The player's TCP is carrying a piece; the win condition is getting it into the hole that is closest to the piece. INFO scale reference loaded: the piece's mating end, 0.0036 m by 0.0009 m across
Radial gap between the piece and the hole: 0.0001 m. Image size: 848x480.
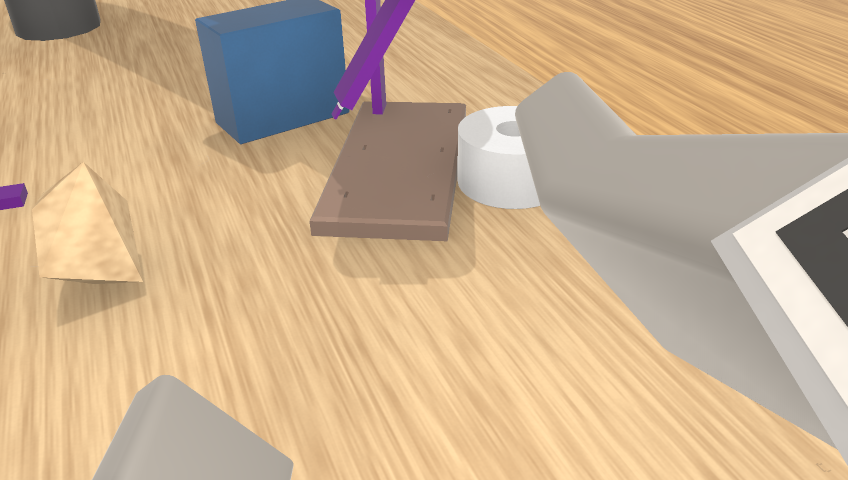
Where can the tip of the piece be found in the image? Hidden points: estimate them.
(333, 116)
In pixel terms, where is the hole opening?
(346, 194)
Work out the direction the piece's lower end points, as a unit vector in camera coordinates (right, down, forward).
[-0.52, 0.78, 0.35]
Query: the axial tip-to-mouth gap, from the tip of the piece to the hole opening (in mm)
28.3 mm
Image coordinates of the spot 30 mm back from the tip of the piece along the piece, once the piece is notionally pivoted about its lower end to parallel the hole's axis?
(324, 20)
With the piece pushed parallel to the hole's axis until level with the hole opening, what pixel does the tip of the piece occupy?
(341, 195)
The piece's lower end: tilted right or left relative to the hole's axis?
Left
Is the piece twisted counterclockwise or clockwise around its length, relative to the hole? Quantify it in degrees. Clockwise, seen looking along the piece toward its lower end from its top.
Unclear from this view: probably between 19 degrees counterclockwise and 60 degrees counterclockwise. I'd look again from closer, or from another side.
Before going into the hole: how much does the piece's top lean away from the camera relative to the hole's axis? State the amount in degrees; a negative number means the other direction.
4
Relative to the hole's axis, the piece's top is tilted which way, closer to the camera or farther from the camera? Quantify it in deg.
Farther, 4 degrees
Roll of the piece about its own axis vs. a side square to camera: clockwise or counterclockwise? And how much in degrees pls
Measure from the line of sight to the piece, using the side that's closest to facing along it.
Can't tell exactly from this view: somewhere between 3 degrees counterclockwise and 44 degrees counterclockwise. A closer look or another angle would help.
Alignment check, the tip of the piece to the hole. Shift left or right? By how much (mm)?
Right, 1.5 mm
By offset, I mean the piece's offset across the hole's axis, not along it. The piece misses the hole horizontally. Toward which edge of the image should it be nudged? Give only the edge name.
right
